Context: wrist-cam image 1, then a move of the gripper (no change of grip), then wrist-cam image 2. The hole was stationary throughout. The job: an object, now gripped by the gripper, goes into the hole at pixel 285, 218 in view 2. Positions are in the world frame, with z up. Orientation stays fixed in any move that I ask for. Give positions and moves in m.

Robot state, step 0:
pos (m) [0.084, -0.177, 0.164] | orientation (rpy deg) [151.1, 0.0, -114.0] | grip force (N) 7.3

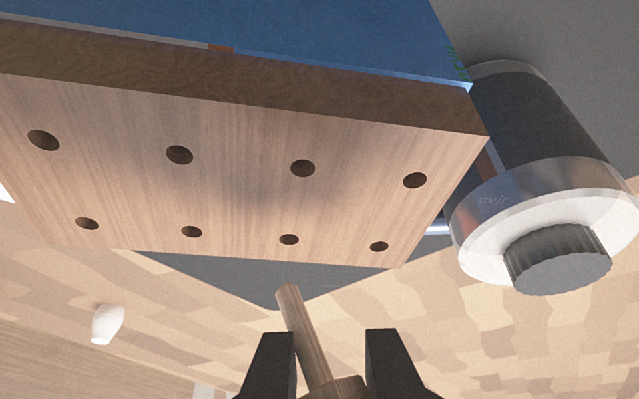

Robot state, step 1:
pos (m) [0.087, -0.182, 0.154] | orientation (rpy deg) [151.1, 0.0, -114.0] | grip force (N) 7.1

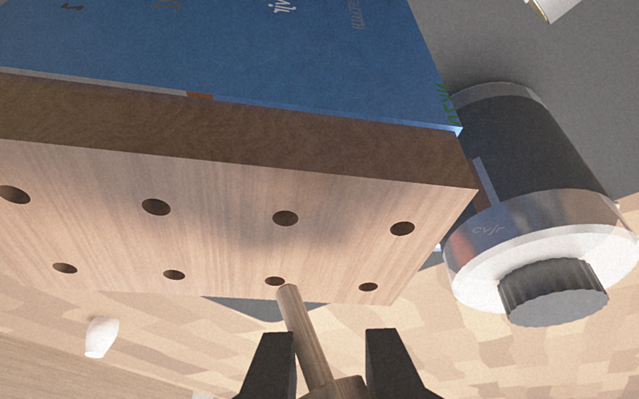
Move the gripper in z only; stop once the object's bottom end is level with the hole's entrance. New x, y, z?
[0.087, -0.182, 0.143]
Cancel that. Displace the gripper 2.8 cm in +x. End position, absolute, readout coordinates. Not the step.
[0.115, -0.182, 0.154]
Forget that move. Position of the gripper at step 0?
[0.084, -0.177, 0.164]
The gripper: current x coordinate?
0.087
